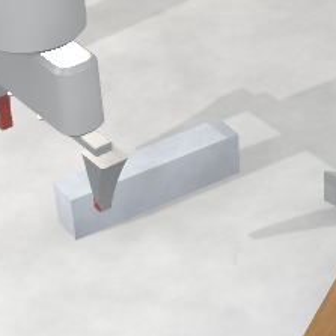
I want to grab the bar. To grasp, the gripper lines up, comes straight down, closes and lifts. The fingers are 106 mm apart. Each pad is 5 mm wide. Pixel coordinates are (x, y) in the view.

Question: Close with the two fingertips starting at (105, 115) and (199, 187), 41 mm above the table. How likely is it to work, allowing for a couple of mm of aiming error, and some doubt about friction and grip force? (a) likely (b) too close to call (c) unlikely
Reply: c
